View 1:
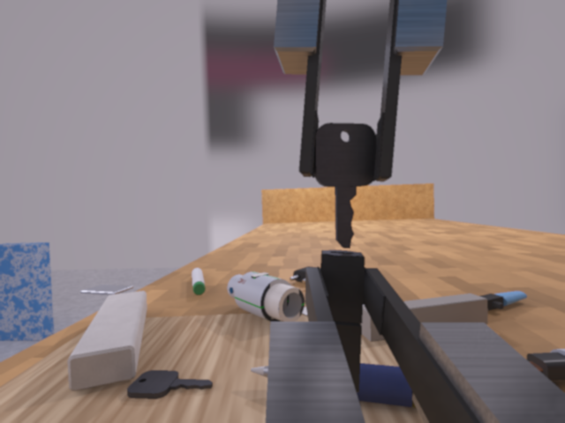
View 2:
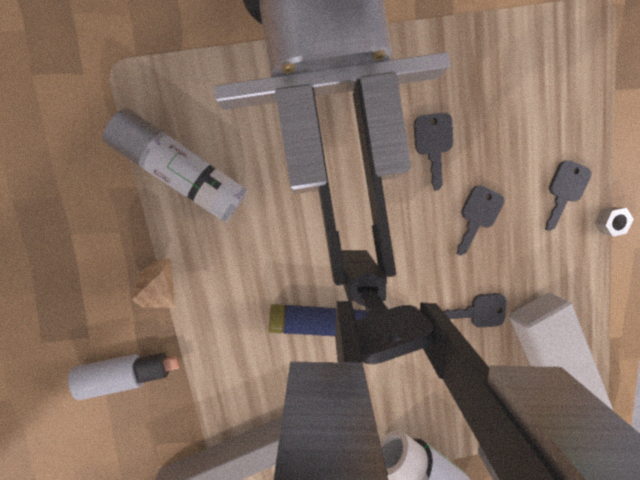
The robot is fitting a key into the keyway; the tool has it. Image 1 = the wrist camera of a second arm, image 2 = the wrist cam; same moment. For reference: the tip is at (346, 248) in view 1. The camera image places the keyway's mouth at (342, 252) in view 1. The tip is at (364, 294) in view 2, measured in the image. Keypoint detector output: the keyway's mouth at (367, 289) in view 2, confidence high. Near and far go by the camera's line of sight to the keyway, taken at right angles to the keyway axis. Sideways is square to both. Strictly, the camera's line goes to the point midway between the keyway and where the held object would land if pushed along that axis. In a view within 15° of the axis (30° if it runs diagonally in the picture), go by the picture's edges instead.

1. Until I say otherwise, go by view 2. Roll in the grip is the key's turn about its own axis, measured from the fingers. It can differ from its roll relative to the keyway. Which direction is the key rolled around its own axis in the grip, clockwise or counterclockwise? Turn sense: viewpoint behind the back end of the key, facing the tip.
Counterclockwise

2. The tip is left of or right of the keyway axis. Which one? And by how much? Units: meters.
Left, 0.0017 m

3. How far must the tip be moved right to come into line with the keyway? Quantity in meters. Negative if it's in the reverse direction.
0.0017

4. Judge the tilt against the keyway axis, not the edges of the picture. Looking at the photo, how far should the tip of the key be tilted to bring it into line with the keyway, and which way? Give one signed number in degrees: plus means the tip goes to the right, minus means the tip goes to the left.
3°

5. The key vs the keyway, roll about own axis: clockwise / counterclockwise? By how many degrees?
Counterclockwise, 17°
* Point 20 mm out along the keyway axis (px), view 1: (344, 195)
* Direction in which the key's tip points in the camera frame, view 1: [0.02, 1.00, 0.04]
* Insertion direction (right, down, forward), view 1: [-0.04, 1.00, 0.03]
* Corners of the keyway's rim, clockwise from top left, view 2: (357, 286), (378, 286), (378, 293), (357, 293)
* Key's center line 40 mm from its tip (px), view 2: (397, 344)
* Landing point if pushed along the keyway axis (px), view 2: (364, 292)
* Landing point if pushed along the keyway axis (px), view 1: (346, 252)

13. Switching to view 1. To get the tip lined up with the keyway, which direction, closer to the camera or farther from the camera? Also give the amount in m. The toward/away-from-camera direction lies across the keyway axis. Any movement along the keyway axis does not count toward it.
Closer, 0.0011 m
